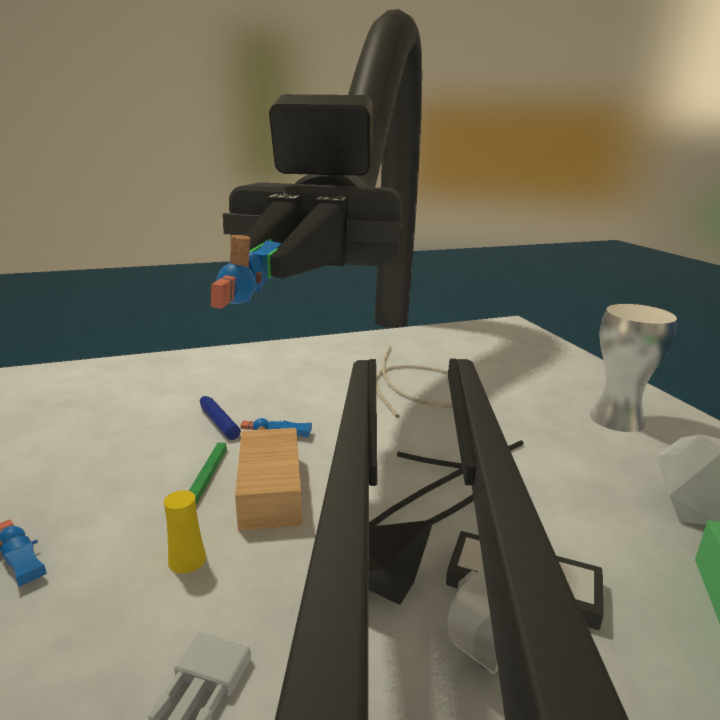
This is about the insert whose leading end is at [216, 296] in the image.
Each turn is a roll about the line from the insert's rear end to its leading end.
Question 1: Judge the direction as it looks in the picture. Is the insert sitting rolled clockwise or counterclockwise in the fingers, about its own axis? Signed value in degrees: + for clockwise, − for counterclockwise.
7

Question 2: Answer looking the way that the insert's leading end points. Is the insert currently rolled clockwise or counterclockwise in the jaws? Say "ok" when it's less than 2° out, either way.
Counterclockwise

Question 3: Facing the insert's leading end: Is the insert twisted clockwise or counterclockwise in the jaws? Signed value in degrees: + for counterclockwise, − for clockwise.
-7

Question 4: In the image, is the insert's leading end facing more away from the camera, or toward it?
Toward
